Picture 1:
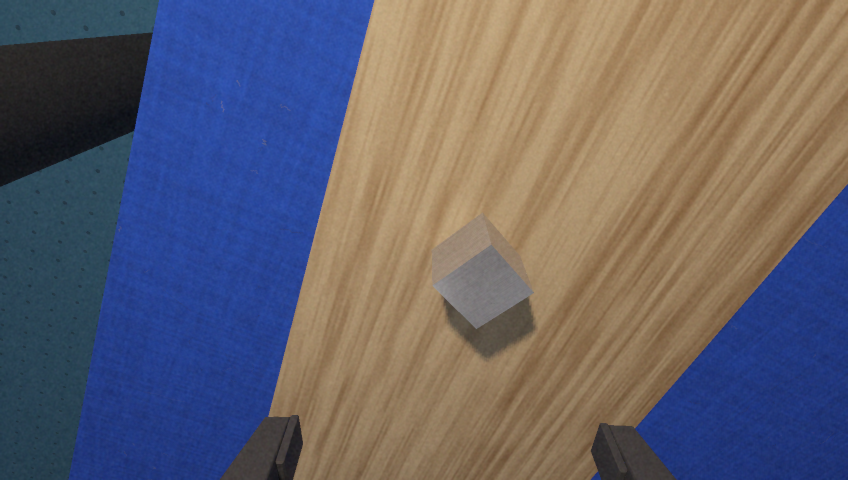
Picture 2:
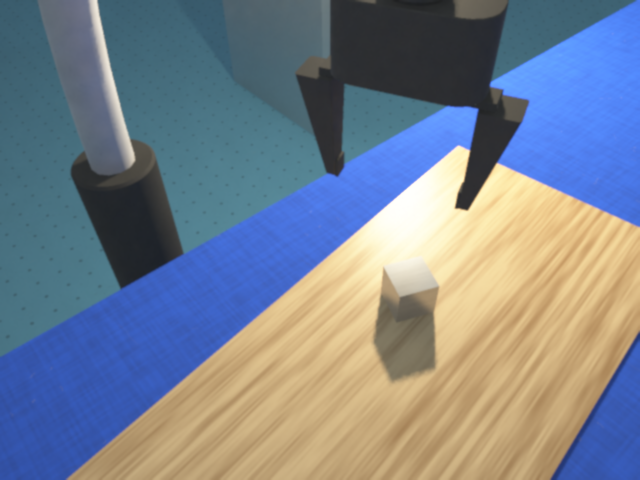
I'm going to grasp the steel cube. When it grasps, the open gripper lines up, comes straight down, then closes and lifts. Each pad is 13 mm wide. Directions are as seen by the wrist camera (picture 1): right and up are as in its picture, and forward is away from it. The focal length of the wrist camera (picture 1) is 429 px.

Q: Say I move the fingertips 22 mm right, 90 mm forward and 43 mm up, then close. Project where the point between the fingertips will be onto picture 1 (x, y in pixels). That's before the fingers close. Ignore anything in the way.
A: (481, 269)

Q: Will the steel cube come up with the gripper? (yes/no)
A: yes
